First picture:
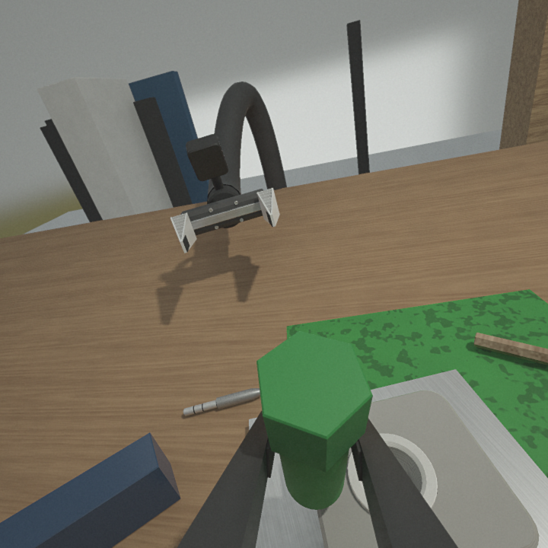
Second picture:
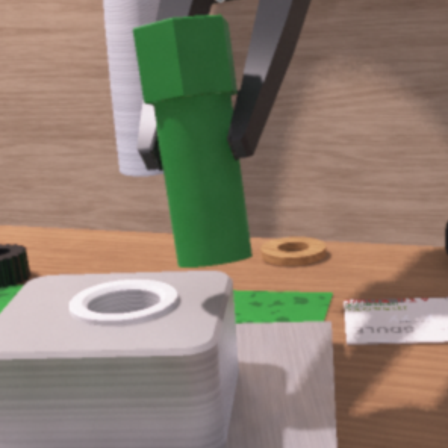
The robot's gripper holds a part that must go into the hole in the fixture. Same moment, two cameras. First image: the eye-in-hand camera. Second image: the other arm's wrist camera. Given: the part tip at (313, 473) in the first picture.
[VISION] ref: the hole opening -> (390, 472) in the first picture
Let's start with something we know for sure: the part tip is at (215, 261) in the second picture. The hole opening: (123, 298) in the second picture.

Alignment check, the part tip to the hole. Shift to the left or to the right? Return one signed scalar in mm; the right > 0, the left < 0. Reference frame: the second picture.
-35.0

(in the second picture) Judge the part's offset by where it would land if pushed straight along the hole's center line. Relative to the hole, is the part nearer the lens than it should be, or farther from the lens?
Nearer

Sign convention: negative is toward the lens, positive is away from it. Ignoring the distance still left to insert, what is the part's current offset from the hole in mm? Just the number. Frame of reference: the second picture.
-7.1

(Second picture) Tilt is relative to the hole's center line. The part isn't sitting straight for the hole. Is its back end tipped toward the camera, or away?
Away

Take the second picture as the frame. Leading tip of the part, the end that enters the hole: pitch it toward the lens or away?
Away
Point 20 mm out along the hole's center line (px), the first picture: (388, 448)
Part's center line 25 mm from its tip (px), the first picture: (313, 452)
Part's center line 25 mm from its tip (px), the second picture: (205, 191)
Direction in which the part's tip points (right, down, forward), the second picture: [0.13, 0.97, 0.22]
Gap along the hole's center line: 13.7 mm
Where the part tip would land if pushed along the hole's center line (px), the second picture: (218, 295)
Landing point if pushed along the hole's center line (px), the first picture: (318, 488)

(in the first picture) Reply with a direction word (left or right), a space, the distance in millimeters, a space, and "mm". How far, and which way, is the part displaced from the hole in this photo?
left 35.3 mm

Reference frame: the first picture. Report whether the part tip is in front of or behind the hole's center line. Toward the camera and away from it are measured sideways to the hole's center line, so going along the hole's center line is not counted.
In front
